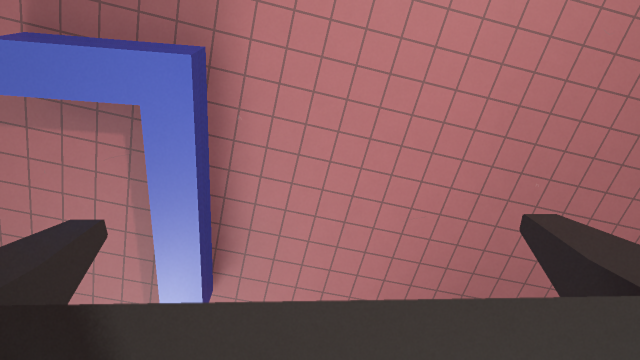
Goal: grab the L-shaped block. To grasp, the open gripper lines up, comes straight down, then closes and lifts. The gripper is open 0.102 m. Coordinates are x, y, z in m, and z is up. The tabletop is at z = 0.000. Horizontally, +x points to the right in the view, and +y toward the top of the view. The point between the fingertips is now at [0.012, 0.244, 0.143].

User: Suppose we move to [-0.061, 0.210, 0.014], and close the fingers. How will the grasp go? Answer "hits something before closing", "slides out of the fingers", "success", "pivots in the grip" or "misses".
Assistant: success

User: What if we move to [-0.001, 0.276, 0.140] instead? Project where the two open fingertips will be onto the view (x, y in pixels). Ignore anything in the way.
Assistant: [21, 95] and [485, 91]

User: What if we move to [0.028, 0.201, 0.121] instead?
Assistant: [211, 301] and [513, 297]
